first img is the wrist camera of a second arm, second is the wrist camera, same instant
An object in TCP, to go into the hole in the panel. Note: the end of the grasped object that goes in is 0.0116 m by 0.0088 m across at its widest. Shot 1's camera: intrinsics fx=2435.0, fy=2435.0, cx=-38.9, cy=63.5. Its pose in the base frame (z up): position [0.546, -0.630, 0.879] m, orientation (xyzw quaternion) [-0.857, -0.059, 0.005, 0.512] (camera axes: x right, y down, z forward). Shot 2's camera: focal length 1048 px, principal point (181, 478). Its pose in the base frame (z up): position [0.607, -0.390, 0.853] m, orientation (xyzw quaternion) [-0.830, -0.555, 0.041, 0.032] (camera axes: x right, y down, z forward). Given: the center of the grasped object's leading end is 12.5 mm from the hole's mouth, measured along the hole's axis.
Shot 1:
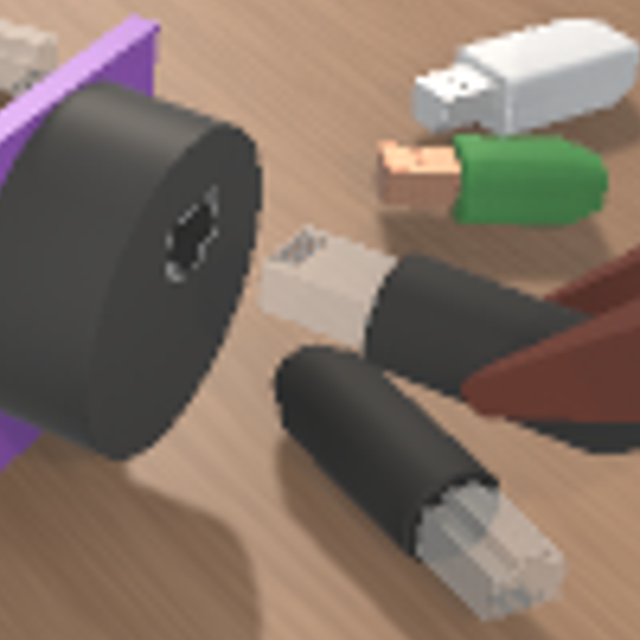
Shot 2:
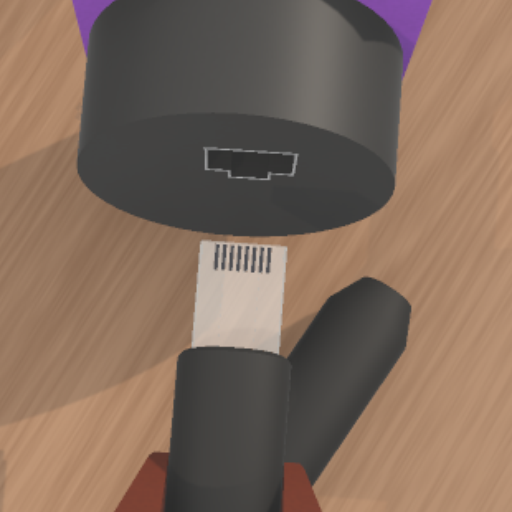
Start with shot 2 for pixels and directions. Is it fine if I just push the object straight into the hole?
Yes. It's lined up and straight, so slide it straight in.
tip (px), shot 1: (280, 265)
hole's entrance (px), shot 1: (192, 232)
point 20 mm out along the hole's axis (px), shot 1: (333, 285)
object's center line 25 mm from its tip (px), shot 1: (464, 336)
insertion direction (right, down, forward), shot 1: [-0.83, -0.30, 0.46]
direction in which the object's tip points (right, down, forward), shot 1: [-0.83, -0.31, 0.46]
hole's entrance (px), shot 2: (250, 161)
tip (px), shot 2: (243, 250)
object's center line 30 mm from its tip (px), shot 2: (225, 467)
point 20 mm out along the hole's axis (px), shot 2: (239, 303)
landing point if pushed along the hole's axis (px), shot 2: (250, 161)
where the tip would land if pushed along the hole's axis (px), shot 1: (192, 232)
